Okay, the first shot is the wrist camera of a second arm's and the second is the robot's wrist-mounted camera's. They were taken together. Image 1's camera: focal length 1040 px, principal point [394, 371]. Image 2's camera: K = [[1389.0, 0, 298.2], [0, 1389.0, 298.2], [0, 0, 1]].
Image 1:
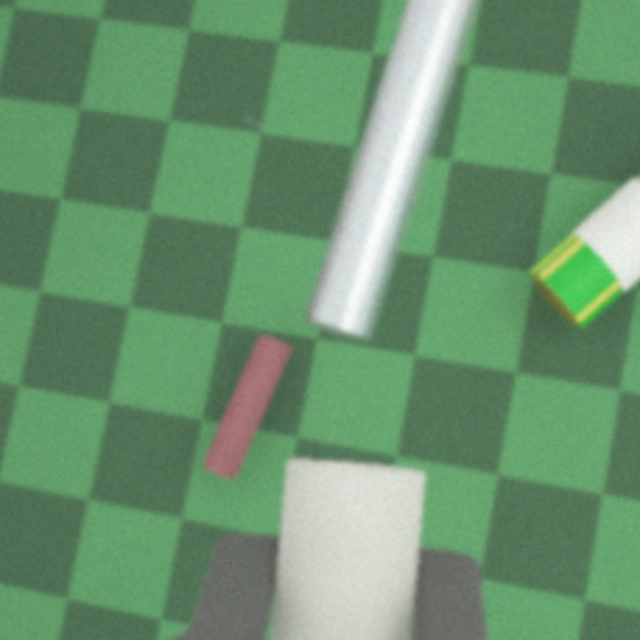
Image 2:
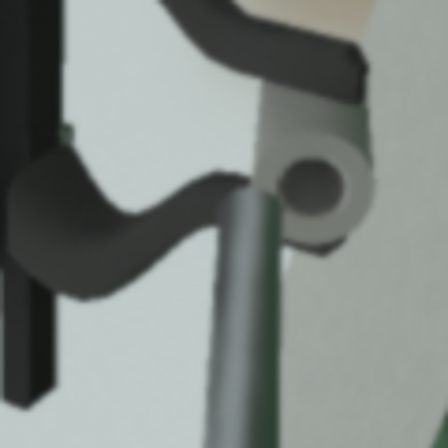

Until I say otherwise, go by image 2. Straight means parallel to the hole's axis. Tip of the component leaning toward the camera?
Yes
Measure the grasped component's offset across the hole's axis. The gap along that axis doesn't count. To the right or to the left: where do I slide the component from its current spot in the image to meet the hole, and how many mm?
To the right, 7.3 mm
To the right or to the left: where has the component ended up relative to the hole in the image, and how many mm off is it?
To the left, 7.3 mm
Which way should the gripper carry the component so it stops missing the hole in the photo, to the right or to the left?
It should carry it to the right.
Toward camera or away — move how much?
3.7 mm away from the camera.
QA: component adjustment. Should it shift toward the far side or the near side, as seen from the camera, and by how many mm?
Far side, 3.7 mm
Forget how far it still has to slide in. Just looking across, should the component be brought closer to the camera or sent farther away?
farther away
